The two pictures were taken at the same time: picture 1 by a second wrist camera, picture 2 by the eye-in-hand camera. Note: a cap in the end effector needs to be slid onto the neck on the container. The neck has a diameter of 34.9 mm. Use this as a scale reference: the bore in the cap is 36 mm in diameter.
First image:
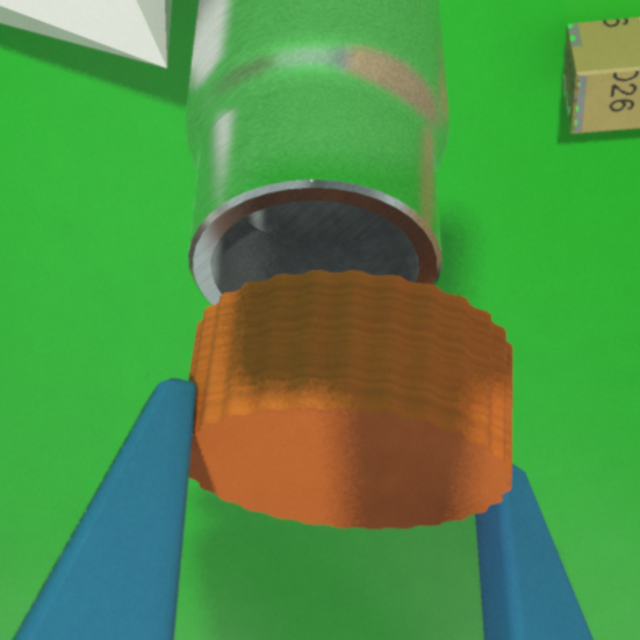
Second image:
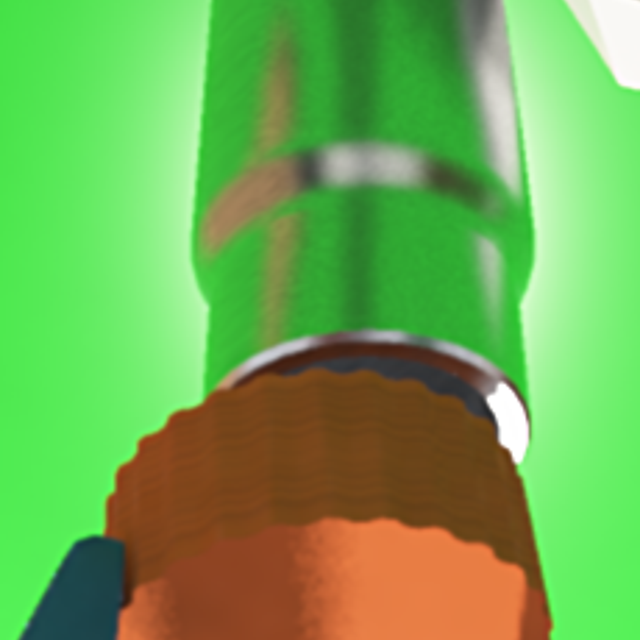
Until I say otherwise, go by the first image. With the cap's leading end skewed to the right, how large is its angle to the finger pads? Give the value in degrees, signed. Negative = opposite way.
1
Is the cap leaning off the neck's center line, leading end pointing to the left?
No
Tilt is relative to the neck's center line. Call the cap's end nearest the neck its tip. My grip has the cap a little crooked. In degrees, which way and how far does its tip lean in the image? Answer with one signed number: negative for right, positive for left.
-4°
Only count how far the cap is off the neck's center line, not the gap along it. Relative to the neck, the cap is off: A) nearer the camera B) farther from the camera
B
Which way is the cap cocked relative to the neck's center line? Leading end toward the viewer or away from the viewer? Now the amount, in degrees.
Toward, 8°
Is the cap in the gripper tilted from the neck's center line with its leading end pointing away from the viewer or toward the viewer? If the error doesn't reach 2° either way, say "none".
Toward
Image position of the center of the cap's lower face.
[352, 351]
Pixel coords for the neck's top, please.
[314, 271]
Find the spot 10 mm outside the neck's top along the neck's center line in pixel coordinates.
[313, 329]
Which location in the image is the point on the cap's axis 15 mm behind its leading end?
[344, 456]
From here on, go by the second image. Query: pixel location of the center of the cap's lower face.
[315, 522]
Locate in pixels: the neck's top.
[366, 442]
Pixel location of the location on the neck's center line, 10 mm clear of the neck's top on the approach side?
[367, 523]
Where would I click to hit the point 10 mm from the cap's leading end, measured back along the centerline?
[322, 602]
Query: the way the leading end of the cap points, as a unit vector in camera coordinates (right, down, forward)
[-0.04, -0.73, 0.68]
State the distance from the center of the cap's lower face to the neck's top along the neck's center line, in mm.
11.7 mm
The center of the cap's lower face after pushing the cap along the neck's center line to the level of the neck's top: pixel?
[316, 427]
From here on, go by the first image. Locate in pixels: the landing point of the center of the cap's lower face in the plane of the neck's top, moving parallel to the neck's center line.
[352, 282]
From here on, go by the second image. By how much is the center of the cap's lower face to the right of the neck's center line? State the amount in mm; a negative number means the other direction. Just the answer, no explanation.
-5.1
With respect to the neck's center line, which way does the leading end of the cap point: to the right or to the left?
Left
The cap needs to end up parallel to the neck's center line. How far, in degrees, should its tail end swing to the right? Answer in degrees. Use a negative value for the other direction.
-5
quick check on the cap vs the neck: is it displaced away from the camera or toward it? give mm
toward the camera, 2.7 mm
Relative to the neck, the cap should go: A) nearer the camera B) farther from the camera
B
